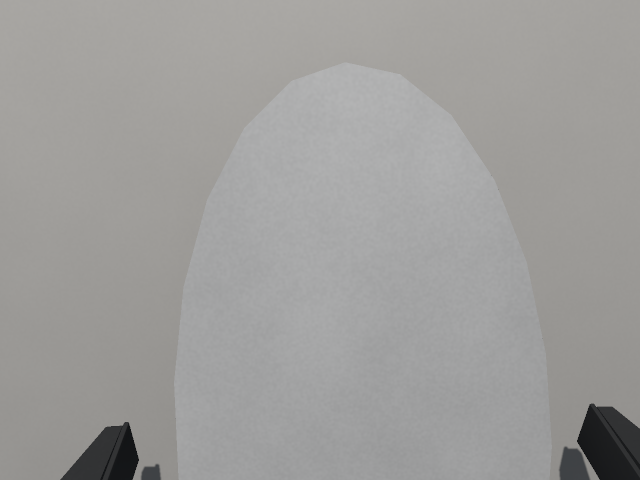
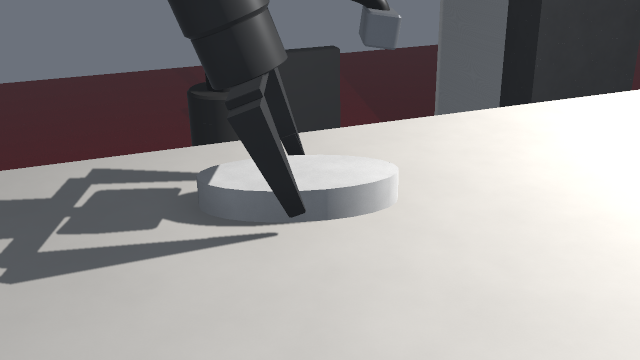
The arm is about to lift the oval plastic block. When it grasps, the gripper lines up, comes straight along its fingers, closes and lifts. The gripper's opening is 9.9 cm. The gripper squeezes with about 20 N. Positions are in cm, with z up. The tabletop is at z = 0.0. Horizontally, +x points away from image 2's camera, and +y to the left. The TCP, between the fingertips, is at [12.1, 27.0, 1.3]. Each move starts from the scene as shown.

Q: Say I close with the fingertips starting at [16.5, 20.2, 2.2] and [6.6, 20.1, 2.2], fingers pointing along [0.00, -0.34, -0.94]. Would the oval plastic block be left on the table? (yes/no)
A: yes

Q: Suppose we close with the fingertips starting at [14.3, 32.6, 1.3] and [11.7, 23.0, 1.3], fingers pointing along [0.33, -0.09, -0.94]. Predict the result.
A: A finger hits the oval plastic block on the way in.

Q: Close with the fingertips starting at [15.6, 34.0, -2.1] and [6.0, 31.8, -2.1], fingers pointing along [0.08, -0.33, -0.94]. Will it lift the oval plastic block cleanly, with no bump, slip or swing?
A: No.

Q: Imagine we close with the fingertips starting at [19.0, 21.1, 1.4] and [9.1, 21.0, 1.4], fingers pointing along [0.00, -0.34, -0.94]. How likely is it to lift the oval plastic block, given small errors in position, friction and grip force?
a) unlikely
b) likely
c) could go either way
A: c
